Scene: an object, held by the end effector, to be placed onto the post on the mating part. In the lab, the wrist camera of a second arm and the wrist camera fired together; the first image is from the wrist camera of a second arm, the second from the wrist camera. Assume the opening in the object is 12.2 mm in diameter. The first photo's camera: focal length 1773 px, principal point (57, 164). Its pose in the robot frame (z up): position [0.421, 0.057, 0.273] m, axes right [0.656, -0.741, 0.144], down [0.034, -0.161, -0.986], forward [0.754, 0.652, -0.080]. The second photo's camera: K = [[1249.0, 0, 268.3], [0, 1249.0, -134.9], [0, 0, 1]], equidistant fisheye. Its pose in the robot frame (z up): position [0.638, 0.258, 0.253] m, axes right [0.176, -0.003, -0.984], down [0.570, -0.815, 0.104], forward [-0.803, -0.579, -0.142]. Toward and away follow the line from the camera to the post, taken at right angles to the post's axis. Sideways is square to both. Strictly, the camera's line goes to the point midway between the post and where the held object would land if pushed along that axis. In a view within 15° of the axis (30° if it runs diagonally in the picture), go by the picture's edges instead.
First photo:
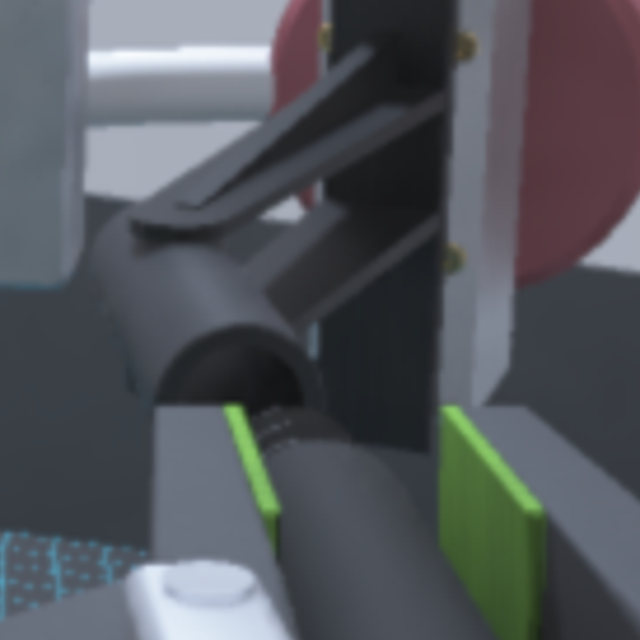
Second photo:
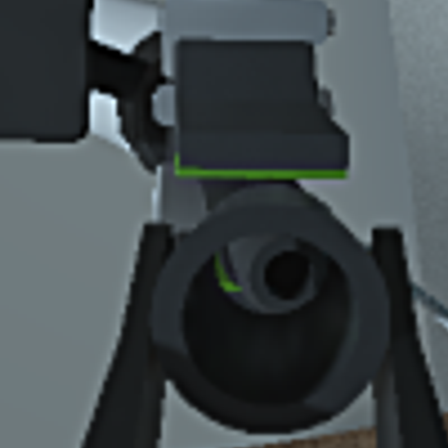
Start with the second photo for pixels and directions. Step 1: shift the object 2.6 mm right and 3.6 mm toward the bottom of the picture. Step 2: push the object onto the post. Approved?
No. Swing the object's rear end 5 deg right and 6 deg toward the bottom of the picture, pivoting on its leading end. Then make that move, and push it straight on.
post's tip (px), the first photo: (287, 457)
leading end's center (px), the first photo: (240, 406)
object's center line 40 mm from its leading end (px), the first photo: (168, 286)
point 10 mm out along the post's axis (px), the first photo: (273, 427)
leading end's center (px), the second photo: (271, 258)
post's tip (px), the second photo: (289, 275)
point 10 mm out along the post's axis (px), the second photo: (299, 295)
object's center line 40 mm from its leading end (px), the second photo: (270, 304)
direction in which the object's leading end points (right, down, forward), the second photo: [0.00, 0.22, 0.97]
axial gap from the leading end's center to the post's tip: 7.3 mm
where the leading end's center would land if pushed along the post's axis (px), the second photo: (266, 245)
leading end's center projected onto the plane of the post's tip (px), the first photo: (248, 428)
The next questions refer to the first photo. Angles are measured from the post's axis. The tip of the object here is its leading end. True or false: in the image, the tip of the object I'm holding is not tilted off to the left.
True
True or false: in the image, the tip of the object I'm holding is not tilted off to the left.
True
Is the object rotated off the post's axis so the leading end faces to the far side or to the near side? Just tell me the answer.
far side
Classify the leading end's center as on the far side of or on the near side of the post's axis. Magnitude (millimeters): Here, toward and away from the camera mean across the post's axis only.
near side, 3.9 mm
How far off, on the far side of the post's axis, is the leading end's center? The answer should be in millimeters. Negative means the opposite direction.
-3.9
